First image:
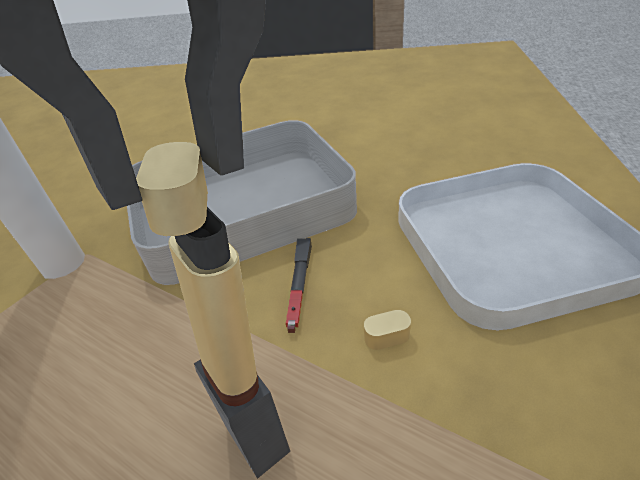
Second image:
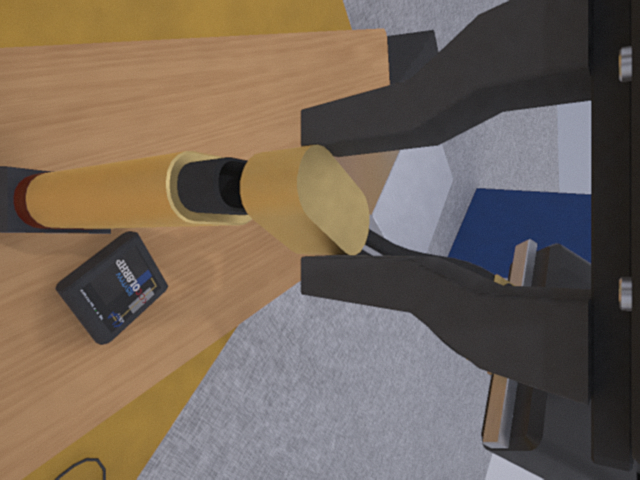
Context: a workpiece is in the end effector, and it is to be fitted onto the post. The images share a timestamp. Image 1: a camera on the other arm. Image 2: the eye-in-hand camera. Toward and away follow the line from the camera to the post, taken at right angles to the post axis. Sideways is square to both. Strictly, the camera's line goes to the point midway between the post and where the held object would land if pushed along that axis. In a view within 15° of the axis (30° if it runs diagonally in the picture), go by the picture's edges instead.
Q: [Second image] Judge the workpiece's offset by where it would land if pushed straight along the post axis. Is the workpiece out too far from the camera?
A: Yes

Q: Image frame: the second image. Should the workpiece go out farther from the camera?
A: No

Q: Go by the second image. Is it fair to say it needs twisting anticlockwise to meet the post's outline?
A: Yes

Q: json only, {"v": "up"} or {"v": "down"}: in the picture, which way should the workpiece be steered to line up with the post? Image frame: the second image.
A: {"v": "up"}

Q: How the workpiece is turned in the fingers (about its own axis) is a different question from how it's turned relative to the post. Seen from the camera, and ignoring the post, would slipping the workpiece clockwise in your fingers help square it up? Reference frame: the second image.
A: No

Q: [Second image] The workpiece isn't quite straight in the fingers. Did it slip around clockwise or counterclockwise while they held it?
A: It slipped around clockwise, 27 degrees.
